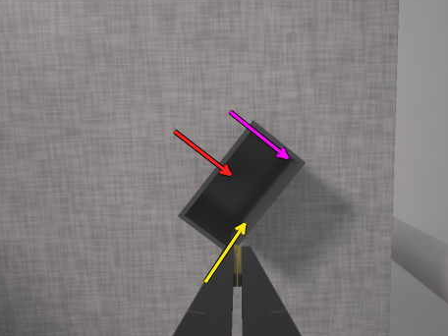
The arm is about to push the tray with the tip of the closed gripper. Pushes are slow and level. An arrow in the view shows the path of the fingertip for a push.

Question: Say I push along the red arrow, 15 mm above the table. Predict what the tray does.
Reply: It slides along with almost no turn.
